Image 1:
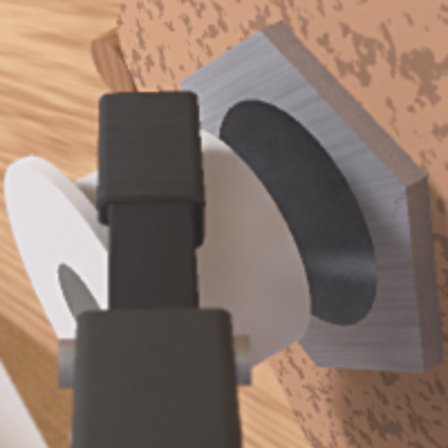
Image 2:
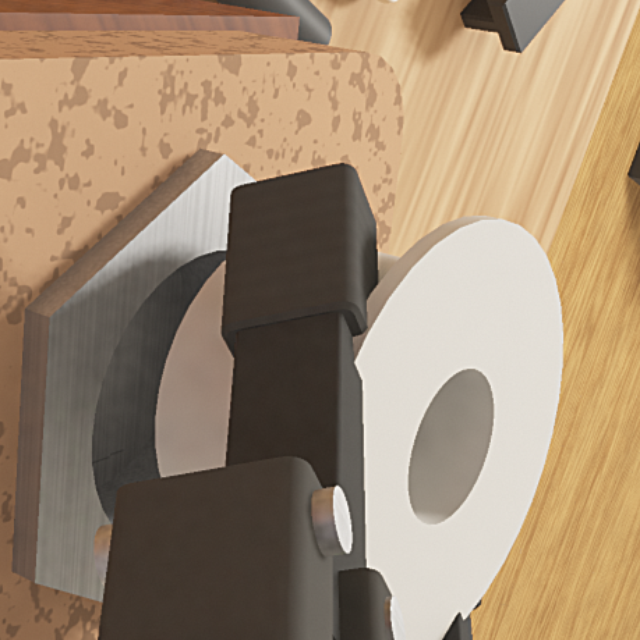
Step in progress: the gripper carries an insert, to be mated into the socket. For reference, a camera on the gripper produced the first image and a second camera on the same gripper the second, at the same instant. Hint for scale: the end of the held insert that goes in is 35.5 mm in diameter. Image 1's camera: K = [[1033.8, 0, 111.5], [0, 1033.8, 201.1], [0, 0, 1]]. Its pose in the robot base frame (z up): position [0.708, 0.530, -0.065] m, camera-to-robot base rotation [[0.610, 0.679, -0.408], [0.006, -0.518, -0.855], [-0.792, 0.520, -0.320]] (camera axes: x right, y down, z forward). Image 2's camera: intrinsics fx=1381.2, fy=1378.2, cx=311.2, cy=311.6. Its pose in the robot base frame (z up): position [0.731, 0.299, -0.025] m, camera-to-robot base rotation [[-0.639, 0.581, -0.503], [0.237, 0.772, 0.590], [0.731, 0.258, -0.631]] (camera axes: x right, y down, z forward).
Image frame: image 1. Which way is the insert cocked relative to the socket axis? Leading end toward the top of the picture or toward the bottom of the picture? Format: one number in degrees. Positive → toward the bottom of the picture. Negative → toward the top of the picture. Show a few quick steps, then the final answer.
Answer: Leading end at (233,236)
20 mm back along its center line: (119,299)
If it were straight, that would be at (118,297)
The difference has a component of 1.8 px toward the bottom of the picture
At about 7.07 px/mm, that's 1.8 / 7.07 = 0.3 mm
Its rear end leans asin(0.3 / 20) = 1° that way, so its leading end points toward the top of the picture
So: -1

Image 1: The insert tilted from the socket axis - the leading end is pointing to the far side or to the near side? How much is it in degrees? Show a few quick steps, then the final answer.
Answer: Leading end at (233,236)
20 mm back along its center line: (119,299)
If it were straight, that would be at (118,297)
The difference has a component of 0.6 px to the far side
At about 2.05 px/mm, that's 0.6 / 2.05 = 0.3 mm
Its rear end leans asin(0.3 / 20) = 1° that way, so its leading end points to the near side
So: near side, 1°

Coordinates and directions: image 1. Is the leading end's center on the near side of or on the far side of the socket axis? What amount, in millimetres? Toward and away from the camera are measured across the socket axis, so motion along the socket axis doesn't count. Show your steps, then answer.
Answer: Image 1: leading end at (233,236), socket at (291,214)
Image 2: leading end at (262,383), socket at (202,401)
Let g be the gap along the axis, d the offset away from image 1's camera, and s the offset downward in image 1
s ≈ -1.1 mm
In image 1 it looks 9.0 mm out along the axis: 0.89 g + 0.46 d = 9.0
In image 2 it looks -4.2 mm across the axis (down is positive): -0.85 d + 0.52 s = -4.2
Solving: g = 7.9 mm, d = 4.3 mm
So: far side, 4.3 mm

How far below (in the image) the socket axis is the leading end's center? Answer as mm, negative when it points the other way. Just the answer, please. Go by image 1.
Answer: -1.1
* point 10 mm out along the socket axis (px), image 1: (236,244)
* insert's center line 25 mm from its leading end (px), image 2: (451,446)
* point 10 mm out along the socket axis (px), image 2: (270,425)
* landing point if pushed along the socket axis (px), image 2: (209,365)
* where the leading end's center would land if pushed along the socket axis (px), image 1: (276,214)
